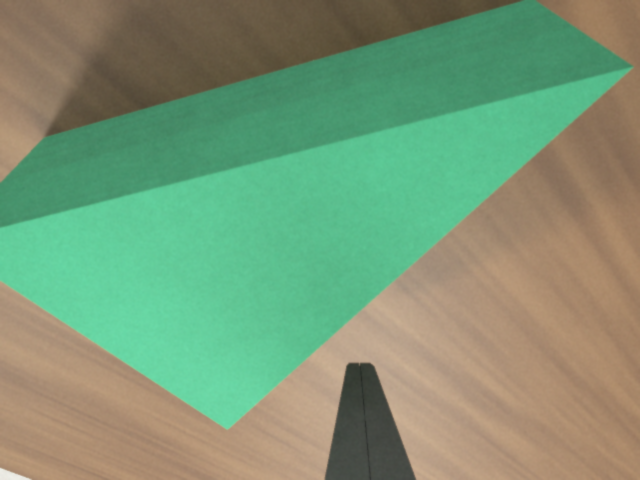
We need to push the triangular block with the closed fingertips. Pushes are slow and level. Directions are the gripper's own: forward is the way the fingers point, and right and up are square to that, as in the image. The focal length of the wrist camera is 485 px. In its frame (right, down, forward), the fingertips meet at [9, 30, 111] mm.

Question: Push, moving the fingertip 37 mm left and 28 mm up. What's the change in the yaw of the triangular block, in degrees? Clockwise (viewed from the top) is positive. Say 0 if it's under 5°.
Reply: 35

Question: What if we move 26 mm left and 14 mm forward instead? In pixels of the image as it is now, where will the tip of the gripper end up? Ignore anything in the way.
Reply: [250, 323]

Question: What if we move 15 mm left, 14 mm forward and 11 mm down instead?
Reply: [294, 353]

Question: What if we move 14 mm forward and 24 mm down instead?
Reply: [350, 382]
